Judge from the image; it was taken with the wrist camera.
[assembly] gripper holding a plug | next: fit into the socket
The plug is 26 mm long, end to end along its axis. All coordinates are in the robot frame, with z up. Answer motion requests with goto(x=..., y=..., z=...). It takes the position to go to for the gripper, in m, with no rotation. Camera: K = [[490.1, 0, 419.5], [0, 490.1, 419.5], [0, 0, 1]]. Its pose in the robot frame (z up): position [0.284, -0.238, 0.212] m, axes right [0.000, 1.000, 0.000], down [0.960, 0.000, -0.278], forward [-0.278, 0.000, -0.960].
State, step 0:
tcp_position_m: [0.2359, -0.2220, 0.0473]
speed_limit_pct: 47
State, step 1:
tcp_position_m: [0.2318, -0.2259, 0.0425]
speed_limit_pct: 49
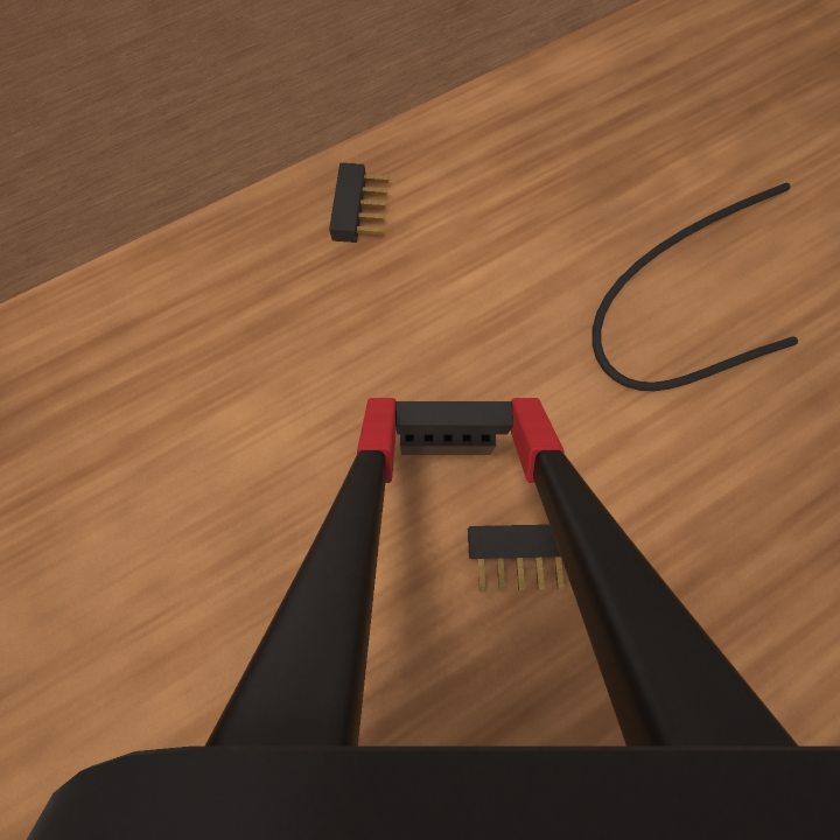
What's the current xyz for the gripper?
[0.2318, -0.2259, 0.0425]
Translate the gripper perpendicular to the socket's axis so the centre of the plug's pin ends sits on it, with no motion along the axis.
goto(x=0.2318, y=-0.2262, z=0.0425)
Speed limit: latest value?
49%
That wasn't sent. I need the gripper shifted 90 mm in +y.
goto(x=0.2318, y=-0.1359, z=0.0425)
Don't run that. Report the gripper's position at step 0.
[0.2359, -0.2220, 0.0473]
